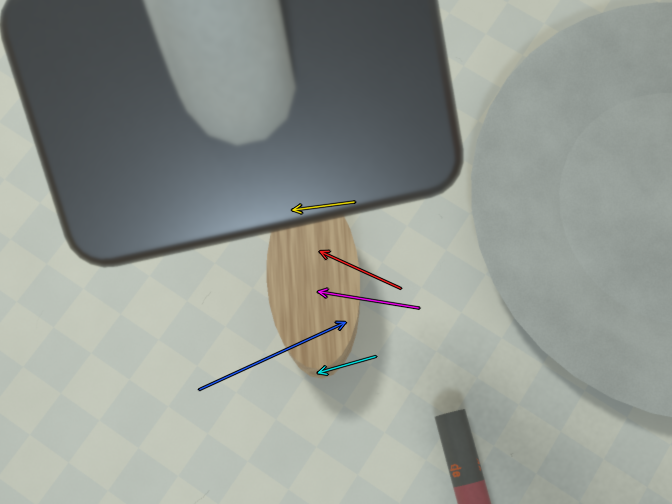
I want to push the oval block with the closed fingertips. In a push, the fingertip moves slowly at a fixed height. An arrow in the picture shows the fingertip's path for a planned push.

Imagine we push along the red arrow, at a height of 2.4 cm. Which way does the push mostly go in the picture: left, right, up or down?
left

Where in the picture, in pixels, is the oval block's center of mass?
[315, 285]

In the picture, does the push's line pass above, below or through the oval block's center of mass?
Above it

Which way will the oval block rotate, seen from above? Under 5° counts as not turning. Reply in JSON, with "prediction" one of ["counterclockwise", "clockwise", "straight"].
{"prediction": "counterclockwise"}
